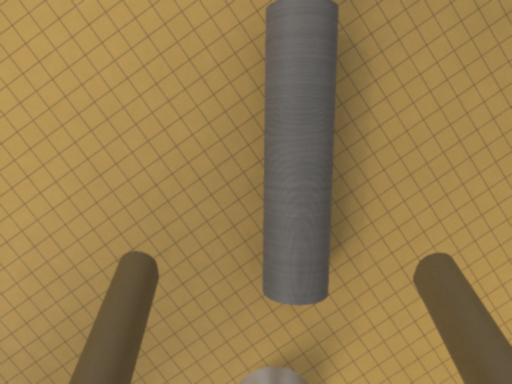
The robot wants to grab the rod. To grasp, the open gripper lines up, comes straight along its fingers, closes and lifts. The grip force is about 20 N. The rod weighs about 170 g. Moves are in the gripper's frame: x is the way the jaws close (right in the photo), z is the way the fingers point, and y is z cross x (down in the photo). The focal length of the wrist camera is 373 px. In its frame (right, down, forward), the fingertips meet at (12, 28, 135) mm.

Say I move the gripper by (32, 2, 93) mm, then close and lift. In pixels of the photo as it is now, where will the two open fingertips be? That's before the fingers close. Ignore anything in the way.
(248, 156) and (408, 158)

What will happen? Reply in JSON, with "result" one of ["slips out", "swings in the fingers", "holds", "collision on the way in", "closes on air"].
{"result": "holds"}
